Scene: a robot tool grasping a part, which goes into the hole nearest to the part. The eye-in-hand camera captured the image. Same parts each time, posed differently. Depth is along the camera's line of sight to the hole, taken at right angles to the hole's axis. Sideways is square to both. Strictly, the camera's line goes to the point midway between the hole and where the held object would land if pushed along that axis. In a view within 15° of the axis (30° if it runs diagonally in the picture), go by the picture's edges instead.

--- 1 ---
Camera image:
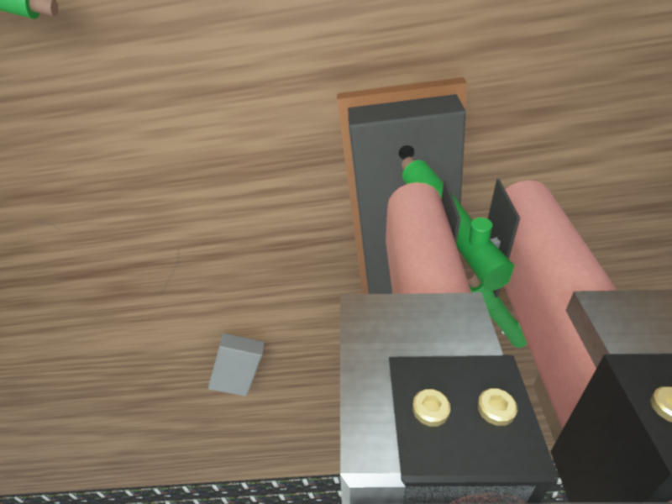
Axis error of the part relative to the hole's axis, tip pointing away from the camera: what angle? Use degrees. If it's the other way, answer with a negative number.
-10

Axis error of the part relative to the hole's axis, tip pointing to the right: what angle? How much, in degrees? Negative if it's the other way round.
-16

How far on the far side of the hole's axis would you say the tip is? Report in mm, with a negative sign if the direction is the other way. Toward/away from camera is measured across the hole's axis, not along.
1

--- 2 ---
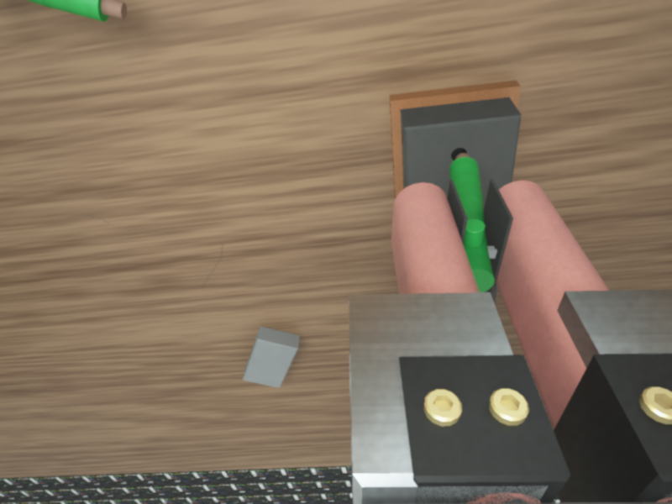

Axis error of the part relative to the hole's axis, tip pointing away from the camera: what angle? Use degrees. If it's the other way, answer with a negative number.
-1

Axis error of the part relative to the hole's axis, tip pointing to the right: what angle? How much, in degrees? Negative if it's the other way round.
8

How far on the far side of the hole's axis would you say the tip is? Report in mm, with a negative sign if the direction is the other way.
-1

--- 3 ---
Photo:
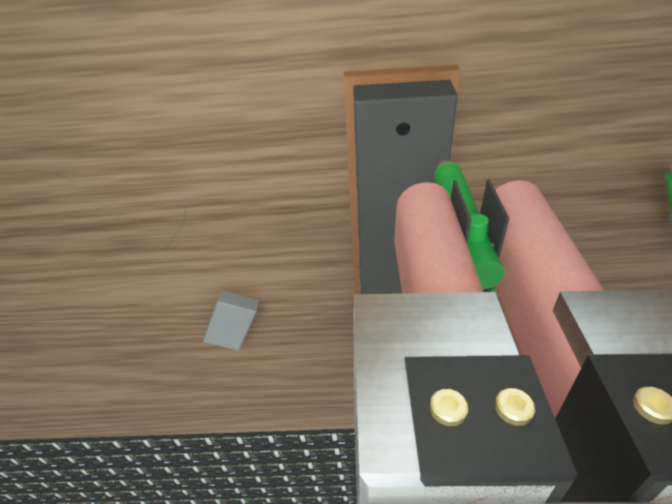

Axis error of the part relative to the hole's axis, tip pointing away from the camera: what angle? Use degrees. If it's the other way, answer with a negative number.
2

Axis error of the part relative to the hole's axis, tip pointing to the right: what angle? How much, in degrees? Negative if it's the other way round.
-1

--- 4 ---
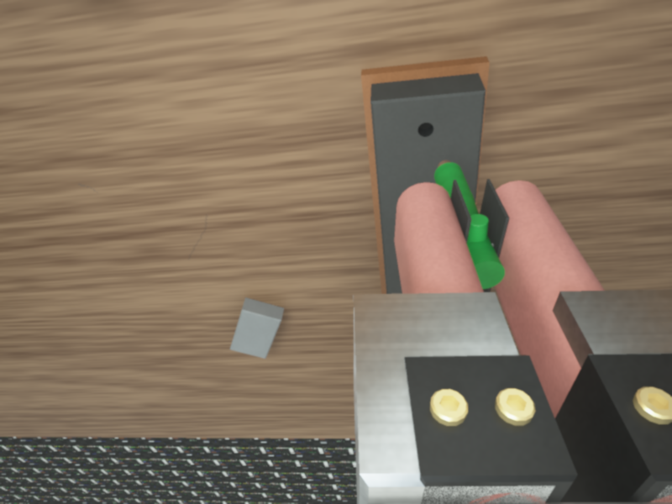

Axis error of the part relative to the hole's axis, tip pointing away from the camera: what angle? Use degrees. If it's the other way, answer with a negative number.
2

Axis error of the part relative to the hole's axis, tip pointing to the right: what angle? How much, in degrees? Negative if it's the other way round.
-5

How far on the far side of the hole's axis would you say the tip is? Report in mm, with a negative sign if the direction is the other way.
7

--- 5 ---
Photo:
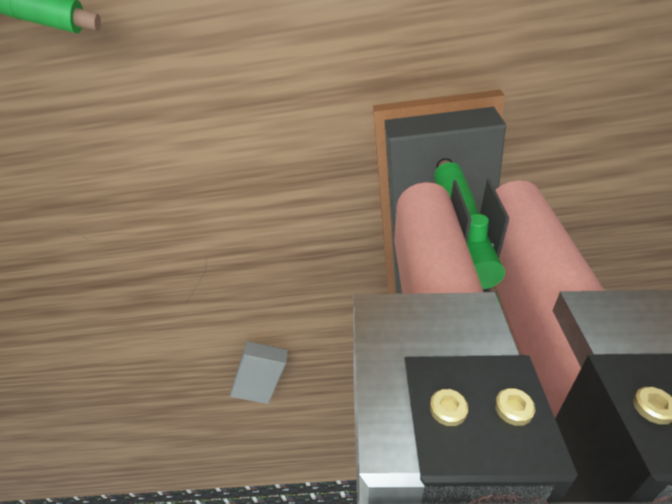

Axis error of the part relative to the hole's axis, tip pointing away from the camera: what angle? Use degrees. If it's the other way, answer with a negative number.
0

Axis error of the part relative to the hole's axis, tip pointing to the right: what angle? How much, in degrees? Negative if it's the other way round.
0

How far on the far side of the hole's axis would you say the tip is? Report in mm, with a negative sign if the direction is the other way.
0

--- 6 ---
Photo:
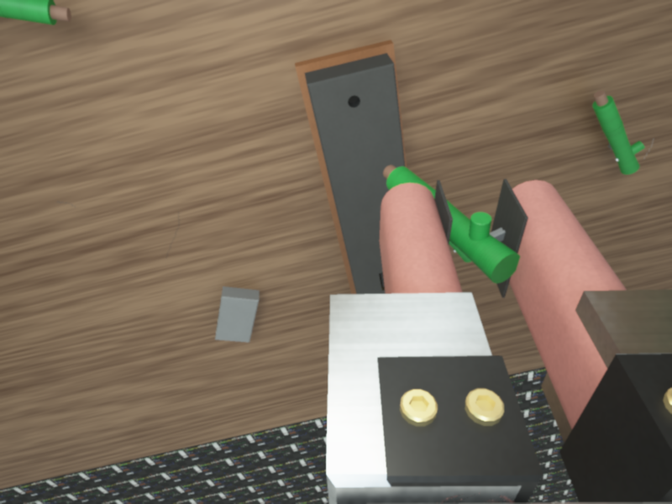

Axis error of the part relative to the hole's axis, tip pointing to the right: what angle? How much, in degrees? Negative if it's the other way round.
-18

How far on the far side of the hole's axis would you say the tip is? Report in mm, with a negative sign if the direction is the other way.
1

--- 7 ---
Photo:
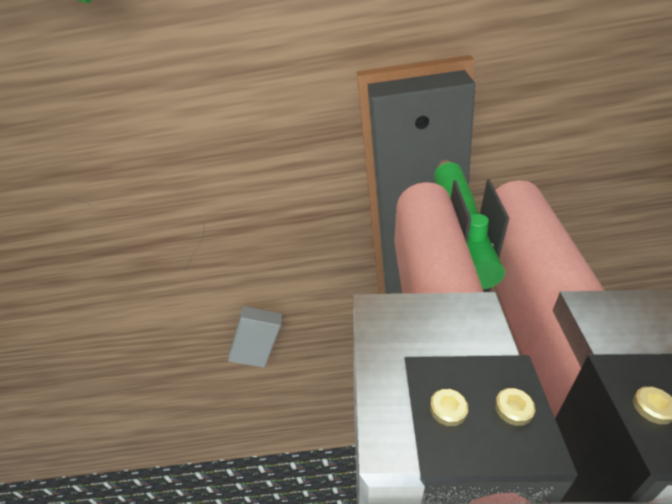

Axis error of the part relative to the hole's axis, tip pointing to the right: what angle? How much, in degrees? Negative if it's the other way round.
2

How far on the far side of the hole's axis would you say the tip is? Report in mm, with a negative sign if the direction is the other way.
4

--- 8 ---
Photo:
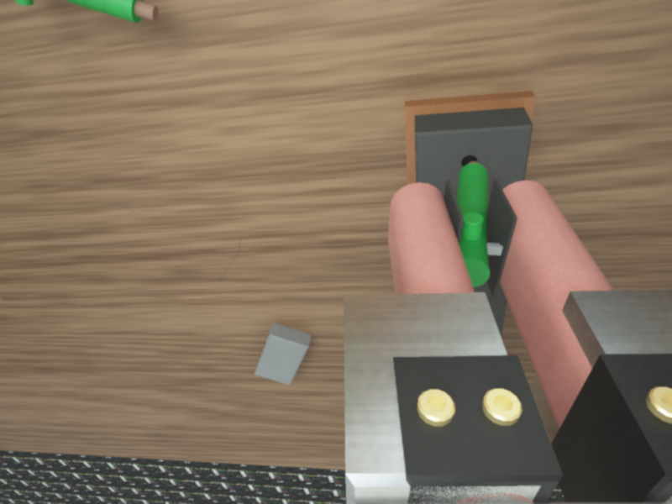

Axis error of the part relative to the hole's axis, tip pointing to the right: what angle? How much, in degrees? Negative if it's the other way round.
7

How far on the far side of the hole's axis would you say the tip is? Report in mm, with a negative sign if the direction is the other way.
-1
